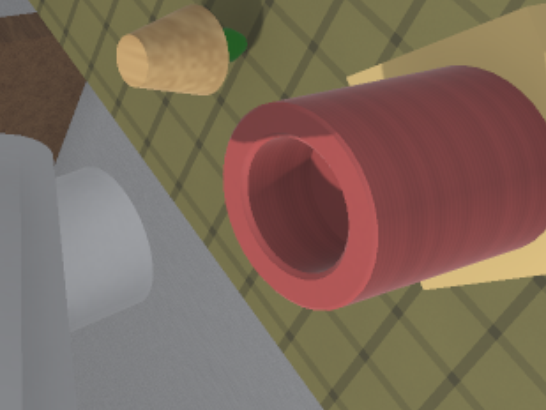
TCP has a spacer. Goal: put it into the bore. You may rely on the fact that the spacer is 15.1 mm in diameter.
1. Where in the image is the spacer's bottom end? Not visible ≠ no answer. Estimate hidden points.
(110, 234)
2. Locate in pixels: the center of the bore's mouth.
(291, 205)
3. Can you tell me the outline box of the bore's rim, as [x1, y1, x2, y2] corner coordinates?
[244, 138, 344, 274]
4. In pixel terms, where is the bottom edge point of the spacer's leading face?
(136, 303)
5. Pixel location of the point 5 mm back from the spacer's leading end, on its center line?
(70, 249)
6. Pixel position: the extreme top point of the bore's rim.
(269, 139)
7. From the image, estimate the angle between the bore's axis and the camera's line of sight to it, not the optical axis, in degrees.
49
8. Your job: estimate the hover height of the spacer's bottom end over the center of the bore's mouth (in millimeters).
21.7
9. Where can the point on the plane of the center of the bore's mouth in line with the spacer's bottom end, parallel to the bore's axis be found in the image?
(264, 195)
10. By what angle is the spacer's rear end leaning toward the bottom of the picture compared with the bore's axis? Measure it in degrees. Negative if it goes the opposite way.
6
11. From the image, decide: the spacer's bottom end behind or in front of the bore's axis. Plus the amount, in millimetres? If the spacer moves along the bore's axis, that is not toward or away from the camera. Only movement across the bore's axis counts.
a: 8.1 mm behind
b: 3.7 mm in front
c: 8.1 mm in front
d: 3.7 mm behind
d
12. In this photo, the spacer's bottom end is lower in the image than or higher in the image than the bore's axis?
higher
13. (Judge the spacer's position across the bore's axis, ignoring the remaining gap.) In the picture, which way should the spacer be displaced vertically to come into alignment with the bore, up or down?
Down
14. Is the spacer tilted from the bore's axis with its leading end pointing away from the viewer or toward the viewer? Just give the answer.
toward
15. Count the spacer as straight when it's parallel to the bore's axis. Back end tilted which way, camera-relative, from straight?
Away from the camera.
